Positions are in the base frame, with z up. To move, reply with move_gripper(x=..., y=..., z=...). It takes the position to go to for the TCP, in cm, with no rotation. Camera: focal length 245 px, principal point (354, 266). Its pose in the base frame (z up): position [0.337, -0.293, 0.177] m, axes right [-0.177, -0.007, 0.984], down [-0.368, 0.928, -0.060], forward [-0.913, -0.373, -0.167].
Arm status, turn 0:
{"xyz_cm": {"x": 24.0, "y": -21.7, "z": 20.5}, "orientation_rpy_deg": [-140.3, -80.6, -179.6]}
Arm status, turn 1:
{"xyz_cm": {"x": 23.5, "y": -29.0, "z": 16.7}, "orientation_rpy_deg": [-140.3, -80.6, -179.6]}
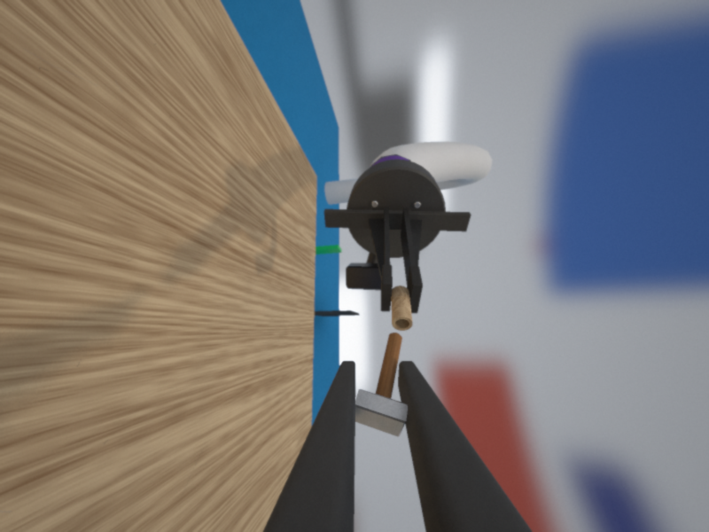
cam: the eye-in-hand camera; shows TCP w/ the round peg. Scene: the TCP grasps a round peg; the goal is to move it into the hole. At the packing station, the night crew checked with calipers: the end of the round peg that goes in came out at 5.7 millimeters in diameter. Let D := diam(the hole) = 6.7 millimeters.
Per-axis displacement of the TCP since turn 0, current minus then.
{"x": -0.5, "y": -7.3, "z": -3.8}
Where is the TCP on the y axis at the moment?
-29.0 cm
